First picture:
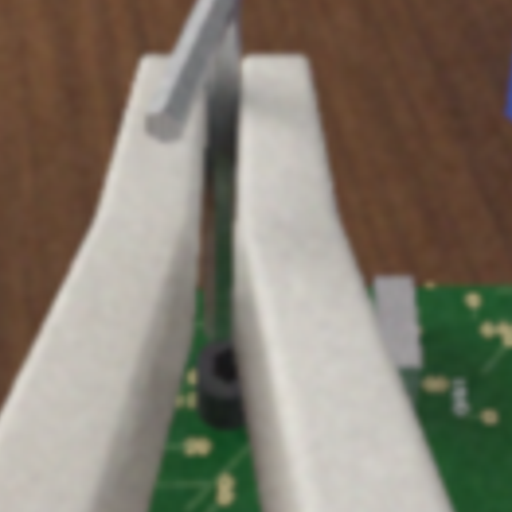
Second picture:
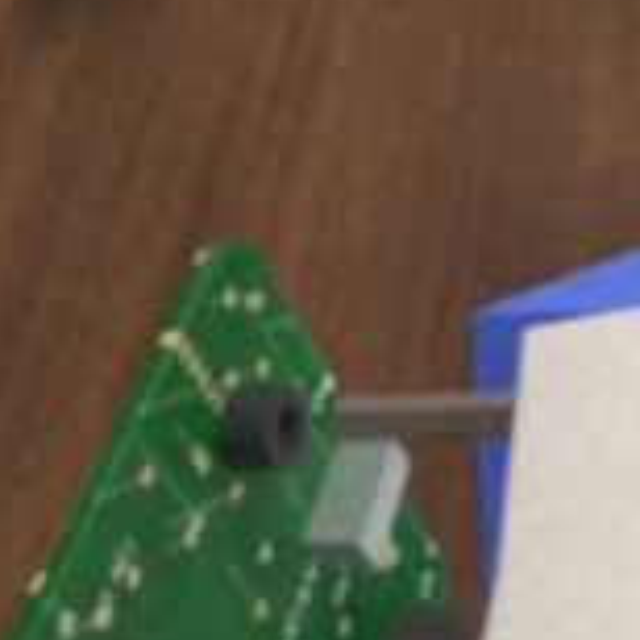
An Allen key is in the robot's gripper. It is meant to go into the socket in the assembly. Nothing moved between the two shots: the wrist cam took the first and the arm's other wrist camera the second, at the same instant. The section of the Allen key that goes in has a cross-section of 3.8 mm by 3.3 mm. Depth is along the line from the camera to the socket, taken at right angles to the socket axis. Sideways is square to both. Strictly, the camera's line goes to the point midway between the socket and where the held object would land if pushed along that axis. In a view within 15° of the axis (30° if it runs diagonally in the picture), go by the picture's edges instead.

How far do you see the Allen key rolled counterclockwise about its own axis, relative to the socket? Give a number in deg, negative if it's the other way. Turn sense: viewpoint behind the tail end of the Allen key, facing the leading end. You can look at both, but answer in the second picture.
-16
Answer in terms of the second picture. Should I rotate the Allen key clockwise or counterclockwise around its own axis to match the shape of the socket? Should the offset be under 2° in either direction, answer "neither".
counterclockwise
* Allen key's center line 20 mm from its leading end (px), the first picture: [220, 195]
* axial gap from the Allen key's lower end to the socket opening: 6.0 mm
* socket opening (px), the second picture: [288, 428]
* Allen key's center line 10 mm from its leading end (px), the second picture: [437, 417]
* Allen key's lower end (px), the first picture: [220, 328]
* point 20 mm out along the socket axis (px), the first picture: [235, 238]
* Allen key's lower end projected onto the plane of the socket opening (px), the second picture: [283, 420]
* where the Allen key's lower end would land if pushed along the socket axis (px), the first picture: [218, 365]
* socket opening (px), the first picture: [229, 365]
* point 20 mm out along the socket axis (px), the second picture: [483, 429]
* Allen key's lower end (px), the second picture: [339, 420]
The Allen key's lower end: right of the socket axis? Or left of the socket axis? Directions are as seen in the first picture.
left
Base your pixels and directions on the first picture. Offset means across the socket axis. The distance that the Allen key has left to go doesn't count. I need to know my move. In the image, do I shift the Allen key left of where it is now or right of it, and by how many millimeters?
Right of it, 1.2 mm
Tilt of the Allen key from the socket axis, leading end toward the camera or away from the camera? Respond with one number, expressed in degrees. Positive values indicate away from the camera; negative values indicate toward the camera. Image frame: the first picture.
-1
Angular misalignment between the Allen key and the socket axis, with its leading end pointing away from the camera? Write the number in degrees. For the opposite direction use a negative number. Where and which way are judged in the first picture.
-1
